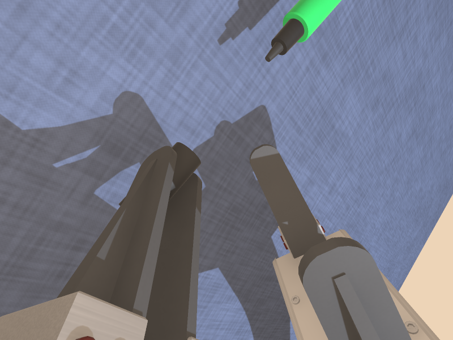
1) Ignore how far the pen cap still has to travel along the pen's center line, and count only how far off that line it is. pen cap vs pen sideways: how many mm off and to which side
2.1 mm, right

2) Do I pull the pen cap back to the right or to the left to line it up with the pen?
left

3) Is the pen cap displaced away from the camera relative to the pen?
Yes

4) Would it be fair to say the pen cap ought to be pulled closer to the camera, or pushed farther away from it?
pulled

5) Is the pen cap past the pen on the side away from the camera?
Yes

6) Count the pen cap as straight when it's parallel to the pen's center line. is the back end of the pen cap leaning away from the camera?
no

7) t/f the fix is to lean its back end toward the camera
false
